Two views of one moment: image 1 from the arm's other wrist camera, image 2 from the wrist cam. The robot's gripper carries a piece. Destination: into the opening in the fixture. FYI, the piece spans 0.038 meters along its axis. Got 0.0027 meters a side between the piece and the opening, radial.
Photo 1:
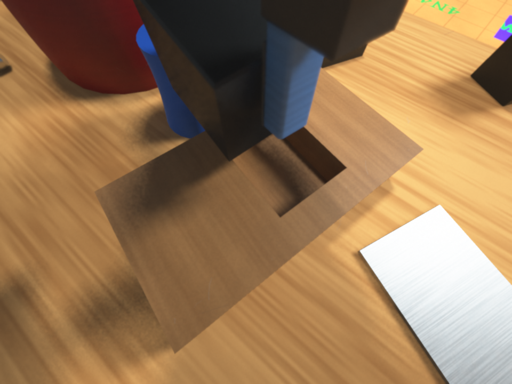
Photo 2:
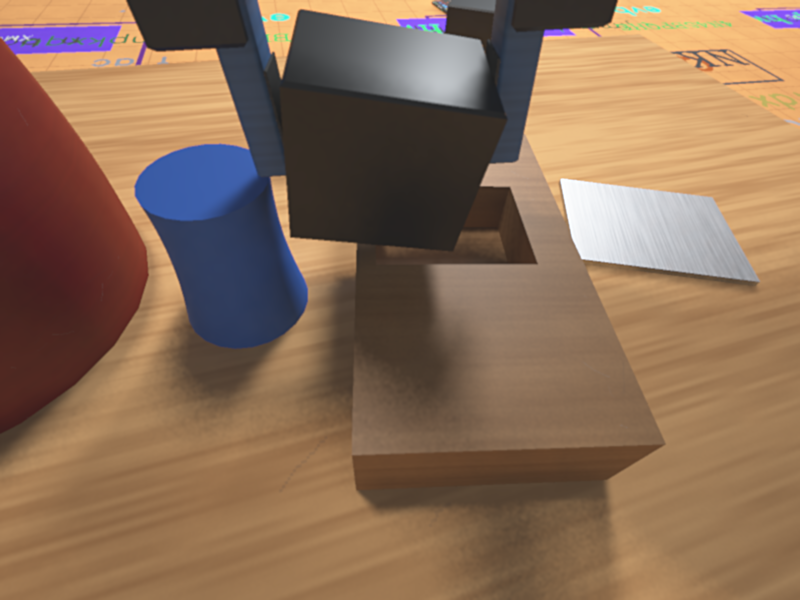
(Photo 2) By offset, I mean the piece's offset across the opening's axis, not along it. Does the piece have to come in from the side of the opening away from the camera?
No
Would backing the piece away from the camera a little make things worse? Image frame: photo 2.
No
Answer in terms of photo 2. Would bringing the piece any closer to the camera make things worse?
Yes
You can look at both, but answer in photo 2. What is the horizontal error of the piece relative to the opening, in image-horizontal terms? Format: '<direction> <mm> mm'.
left 22.6 mm
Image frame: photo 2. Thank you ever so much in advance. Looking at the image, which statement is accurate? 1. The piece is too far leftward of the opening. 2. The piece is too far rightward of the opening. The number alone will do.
1
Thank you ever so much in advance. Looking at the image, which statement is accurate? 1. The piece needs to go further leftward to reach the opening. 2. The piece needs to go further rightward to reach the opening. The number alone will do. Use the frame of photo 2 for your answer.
2
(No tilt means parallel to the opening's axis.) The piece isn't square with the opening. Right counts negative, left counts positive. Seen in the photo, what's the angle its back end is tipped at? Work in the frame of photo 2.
-7°
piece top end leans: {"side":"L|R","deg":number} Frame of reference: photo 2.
{"side":"R","deg":7}
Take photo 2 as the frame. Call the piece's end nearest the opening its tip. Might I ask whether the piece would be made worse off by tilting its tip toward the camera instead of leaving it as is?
No
